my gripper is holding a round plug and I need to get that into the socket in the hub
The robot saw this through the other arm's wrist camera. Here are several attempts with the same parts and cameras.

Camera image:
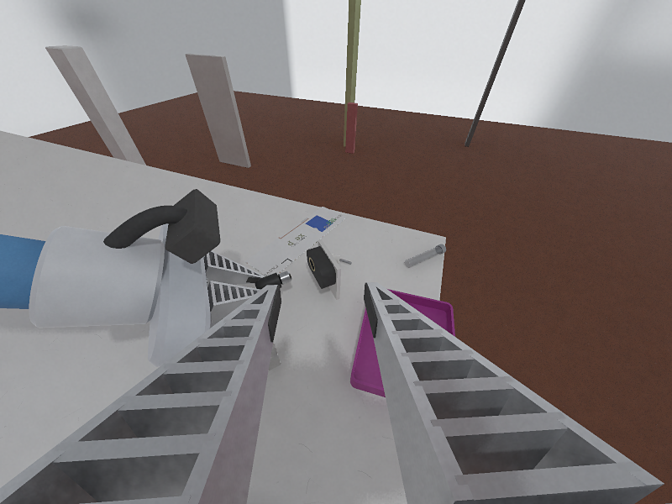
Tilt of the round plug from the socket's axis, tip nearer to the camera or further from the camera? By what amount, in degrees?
nearer, 1.7°
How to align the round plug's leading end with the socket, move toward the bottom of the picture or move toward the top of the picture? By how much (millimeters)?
up, 4.5 mm
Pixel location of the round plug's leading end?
(290, 275)
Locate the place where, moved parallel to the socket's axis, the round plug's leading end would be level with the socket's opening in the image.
(313, 267)
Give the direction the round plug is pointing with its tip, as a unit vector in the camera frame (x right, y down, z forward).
[0.89, -0.33, 0.30]

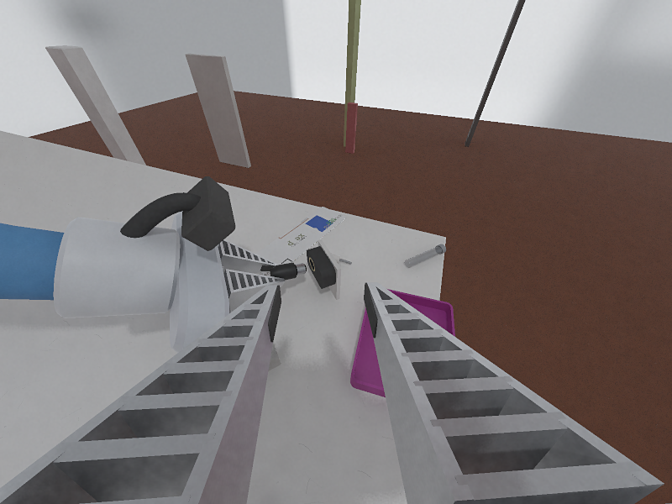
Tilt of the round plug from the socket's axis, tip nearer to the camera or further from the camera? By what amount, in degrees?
further, 8.2°
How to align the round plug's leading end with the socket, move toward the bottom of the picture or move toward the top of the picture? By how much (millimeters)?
up, 1.6 mm
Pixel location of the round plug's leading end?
(305, 268)
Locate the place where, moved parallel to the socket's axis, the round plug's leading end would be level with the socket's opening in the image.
(312, 265)
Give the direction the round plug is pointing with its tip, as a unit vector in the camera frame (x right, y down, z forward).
[0.88, -0.15, 0.45]

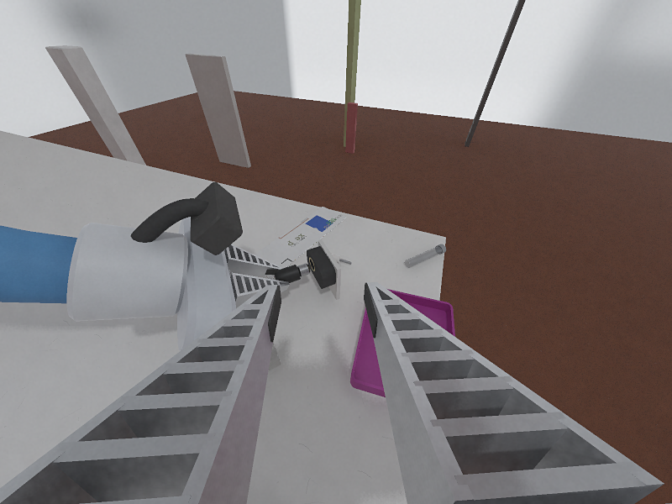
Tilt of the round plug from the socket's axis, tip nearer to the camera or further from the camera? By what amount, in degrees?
nearer, 0.5°
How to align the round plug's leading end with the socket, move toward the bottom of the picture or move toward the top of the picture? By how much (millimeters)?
up, 3.1 mm
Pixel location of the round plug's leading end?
(308, 268)
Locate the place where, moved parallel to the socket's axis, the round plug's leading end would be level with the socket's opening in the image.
(313, 266)
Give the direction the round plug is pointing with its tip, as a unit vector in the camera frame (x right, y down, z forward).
[0.90, -0.29, 0.32]
